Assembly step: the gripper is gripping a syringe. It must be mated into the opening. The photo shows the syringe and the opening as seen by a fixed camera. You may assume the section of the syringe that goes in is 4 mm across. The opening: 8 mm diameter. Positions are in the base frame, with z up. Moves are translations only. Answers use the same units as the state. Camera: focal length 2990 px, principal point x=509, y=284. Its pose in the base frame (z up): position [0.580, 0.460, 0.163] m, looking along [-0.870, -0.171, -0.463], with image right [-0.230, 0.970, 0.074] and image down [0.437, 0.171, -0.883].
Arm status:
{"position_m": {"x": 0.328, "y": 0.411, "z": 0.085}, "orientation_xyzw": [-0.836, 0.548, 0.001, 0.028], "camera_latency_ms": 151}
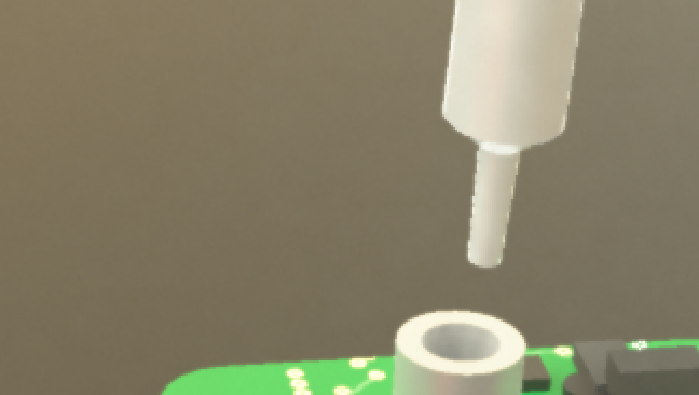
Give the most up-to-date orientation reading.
[-0.836, 0.548, 0.001, 0.028]

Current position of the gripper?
{"x": 0.328, "y": 0.411, "z": 0.085}

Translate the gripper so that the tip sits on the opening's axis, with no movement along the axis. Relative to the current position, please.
{"x": 0.001, "y": -0.002, "z": 0.000}
